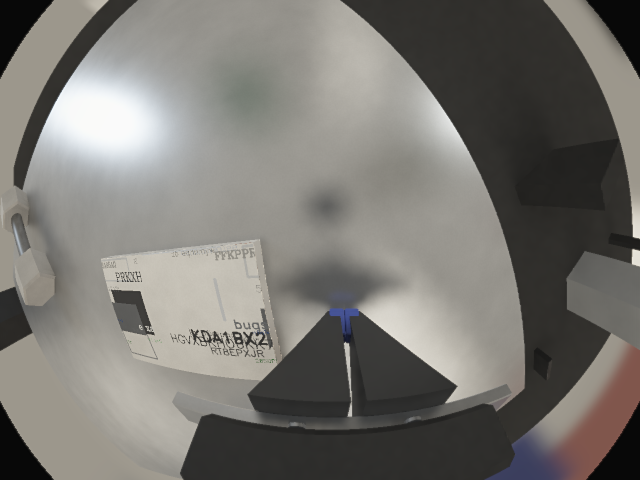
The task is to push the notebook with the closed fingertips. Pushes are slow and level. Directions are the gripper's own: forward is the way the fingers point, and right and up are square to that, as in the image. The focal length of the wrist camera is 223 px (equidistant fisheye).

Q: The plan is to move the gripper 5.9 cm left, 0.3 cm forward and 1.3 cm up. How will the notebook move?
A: It slides, and turns counterclockwise by about 10° (seen from above).

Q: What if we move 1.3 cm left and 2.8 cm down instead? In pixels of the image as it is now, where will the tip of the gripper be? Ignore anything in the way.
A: [318, 347]
